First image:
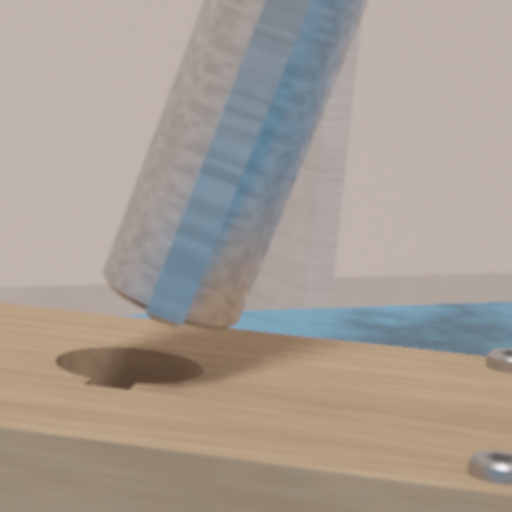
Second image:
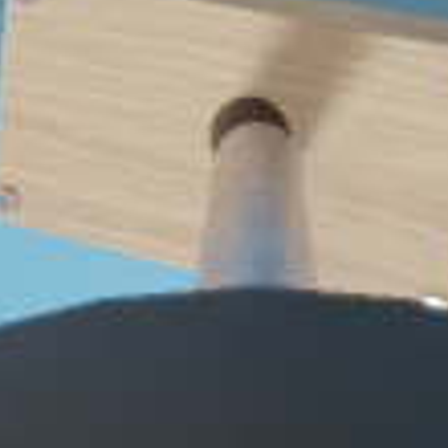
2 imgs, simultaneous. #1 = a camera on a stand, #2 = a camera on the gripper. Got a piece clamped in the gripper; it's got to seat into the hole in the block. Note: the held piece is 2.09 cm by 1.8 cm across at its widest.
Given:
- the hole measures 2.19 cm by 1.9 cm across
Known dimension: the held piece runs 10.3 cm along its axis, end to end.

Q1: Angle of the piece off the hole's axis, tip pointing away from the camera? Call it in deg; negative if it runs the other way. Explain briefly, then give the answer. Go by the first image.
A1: If it were straight, the piece would be seen about 78° from end-on
It's seen about 76° from end-on
Its rear end leans 78 - 76 = 2° nearer to the camera, so its tip points further from the camera
=> 2
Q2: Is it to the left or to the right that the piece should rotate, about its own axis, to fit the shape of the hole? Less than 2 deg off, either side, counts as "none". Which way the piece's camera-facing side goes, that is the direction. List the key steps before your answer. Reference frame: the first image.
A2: Across its tip, its midline runs from (107, 279) to (229, 324)
Matched to the hole, that would run from (108, 277) to (228, 326)
So it's rolled about 8° to the right
=> Left
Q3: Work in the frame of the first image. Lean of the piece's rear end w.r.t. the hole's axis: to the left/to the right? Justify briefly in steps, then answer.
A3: Tip at (168, 301)
30 mm back along its center line: (257, 71)
If it were straight, that would be at (187, 56)
The difference has a component of 71.0 px to the right
At about 8.49 px/mm, that's 71.0 / 8.49 = 8.4 mm
Its rear end leans asin(8.4 / 30) = 16° that way, so its tip points to the left
=> Right
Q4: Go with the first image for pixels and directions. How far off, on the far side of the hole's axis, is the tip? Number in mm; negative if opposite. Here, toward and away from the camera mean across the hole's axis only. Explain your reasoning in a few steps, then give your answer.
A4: The first image: tip at (168, 301), hole at (129, 364)
The second image: tip at (257, 163), hole at (249, 137)
Let g be the gap along the axis, d the offset away from the first image's camera, and s the offset to the right in the first image
s ≈ 4.3 mm
In the first image it looks 8.2 mm out along the axis: 0.97 g + 0.24 d = 8.2
In the second image it looks 5.2 mm across the axis (down is positive): -0.82 d + 0.57 s = 5.2
Solving: g = 9.3 mm, d = -3.4 mm
=> -3.4
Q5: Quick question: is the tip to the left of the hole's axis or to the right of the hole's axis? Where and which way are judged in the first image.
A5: Right
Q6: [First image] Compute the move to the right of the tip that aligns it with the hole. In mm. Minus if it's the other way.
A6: -4.3
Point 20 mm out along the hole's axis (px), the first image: (140, 210)
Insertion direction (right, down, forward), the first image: [-0.04, 0.96, 0.28]
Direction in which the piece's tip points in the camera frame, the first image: [-0.31, 0.89, 0.35]
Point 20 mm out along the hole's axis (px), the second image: (221, 158)
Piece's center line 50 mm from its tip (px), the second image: (256, 246)
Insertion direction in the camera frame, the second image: [0.27, -0.17, 0.95]
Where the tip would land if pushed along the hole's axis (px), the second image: (269, 153)
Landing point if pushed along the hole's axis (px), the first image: (162, 373)
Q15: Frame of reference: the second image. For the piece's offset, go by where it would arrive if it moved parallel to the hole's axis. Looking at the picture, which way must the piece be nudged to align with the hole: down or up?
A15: Up
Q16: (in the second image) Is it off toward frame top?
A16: No
